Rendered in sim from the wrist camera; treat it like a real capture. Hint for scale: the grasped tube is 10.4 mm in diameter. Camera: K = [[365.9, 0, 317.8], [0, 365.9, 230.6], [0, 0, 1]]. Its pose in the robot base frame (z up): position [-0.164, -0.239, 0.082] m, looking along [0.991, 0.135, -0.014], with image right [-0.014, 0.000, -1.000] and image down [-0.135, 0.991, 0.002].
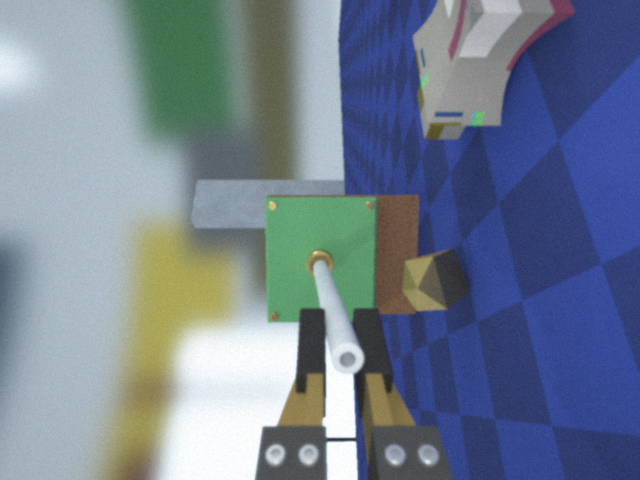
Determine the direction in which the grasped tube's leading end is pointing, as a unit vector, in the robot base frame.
[1.00, 0.03, 0.04]
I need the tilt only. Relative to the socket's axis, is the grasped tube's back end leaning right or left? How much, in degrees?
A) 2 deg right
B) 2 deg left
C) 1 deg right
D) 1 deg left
A
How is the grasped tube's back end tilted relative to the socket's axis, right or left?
Right
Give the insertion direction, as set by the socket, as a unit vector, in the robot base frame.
[1.00, 0.01, 0.00]
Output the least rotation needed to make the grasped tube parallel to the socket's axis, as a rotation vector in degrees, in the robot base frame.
[0, 2, -1]
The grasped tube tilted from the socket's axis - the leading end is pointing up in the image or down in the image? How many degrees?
Down, 1 deg
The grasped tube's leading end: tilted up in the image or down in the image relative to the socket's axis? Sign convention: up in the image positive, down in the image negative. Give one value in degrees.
-1
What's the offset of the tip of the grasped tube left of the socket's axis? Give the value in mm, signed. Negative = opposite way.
-0.1
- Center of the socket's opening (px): [320, 264]
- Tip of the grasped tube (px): [320, 267]
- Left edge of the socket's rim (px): [311, 264]
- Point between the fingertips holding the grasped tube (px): [338, 328]
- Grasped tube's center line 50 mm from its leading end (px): [326, 286]
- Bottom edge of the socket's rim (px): [320, 273]
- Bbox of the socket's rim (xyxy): [311, 256, 328, 273]
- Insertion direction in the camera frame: [-0.01, -0.13, 0.99]
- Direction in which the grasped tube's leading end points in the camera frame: [-0.05, -0.11, 0.99]
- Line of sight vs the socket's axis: 13 deg
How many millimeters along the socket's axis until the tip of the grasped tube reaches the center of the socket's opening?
Can't tell exactly when looking along the axis: roughly 0 to 10 mm. A side view would settle it.
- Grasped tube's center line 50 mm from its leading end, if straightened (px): [322, 288]
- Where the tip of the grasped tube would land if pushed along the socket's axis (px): [320, 265]
